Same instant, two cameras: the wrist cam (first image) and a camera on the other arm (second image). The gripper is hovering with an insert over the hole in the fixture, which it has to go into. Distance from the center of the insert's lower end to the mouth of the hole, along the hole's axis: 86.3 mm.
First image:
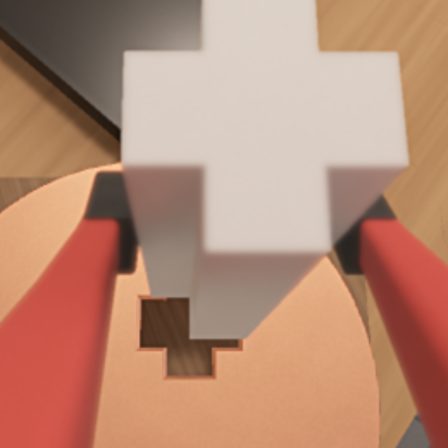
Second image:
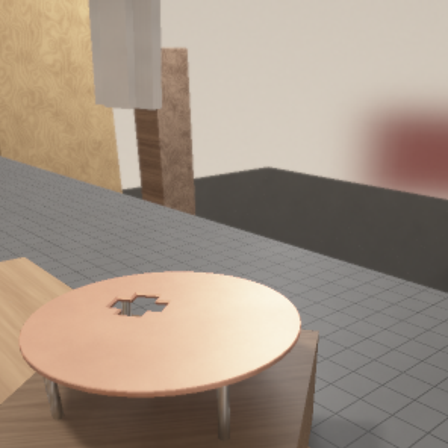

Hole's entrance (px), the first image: [189, 322]
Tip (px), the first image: [217, 268]
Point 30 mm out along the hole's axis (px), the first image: [190, 302]
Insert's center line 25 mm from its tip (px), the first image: [223, 246]
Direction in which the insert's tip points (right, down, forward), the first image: [-0.01, 0.41, 0.91]
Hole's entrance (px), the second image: [138, 303]
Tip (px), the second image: [129, 106]
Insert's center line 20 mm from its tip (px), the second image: [126, 49]
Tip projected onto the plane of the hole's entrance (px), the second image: [148, 300]
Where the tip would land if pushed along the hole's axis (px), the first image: [206, 336]
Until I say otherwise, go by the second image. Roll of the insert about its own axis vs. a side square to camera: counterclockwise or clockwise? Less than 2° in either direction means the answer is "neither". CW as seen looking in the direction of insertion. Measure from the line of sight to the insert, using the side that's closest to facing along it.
Clockwise
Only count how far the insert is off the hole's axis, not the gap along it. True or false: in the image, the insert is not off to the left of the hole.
True
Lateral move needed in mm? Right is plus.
-5 mm
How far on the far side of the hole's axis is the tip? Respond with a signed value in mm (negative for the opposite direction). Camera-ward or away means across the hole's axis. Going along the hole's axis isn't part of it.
3
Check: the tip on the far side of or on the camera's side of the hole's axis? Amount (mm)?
3 mm to the far side
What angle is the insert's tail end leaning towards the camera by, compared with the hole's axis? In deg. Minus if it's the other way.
1
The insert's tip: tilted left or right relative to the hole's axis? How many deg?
4° left
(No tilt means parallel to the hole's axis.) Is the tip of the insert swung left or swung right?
It's swung left.
